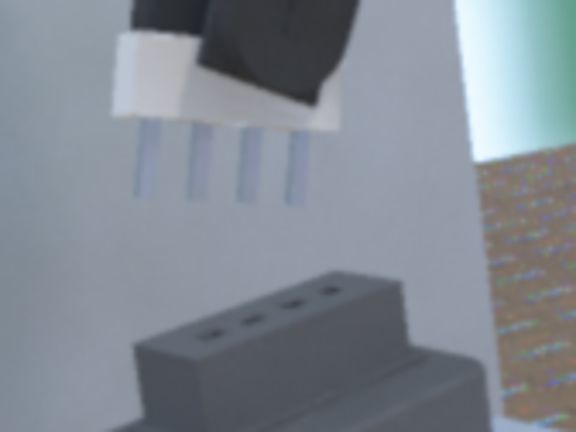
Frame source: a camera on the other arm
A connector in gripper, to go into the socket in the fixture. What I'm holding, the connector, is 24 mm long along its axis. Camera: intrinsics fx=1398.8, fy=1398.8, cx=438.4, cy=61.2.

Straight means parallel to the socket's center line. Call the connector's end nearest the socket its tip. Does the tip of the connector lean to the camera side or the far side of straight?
It leans to the camera side, by 9.0°.

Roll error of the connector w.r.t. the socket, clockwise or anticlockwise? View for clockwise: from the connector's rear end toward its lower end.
Clockwise

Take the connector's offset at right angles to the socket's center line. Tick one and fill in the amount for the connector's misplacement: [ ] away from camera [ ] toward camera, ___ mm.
Toward camera, 3.0 mm

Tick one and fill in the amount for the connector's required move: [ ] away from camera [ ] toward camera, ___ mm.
Away from camera, 3.0 mm

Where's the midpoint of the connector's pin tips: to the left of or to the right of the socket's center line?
Left

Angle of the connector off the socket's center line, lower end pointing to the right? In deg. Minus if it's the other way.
-12.2

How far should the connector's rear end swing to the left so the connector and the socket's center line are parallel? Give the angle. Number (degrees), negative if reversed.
12.2

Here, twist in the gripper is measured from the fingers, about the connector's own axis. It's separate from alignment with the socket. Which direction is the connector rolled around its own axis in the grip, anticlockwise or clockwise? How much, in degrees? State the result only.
Clockwise, 15.1°
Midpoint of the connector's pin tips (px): (221, 201)
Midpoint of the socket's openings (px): (272, 310)
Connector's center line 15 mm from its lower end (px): (229, 102)
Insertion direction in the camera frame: [0.12, 0.99, 0.12]
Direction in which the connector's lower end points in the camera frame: [-0.07, 1.00, -0.07]
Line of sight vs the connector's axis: 87.7°
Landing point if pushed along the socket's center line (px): (238, 321)
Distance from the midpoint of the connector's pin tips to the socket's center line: 6.1 mm
